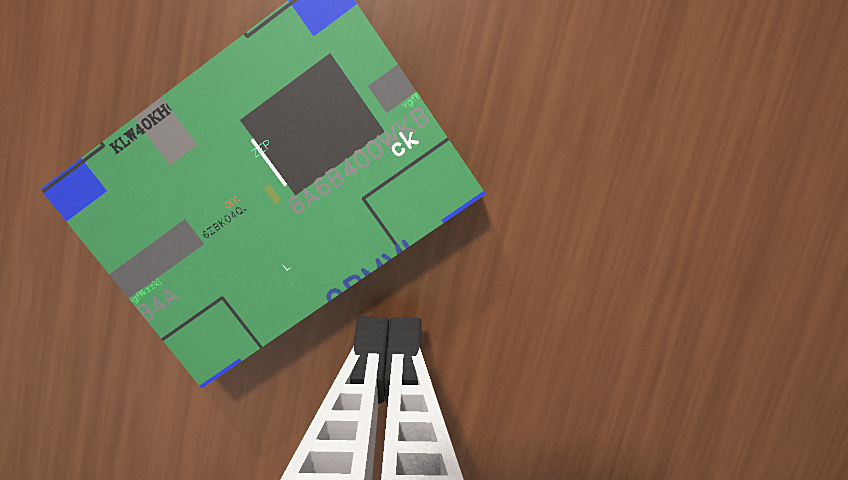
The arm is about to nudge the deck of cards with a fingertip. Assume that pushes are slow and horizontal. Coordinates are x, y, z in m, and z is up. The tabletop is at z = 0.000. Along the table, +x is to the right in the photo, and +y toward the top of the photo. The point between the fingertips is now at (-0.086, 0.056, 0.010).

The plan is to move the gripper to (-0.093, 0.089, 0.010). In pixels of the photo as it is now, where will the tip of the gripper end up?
(362, 212)

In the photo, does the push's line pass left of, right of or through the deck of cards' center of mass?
Right of it

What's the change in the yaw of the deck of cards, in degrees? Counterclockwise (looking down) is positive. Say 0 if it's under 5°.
17
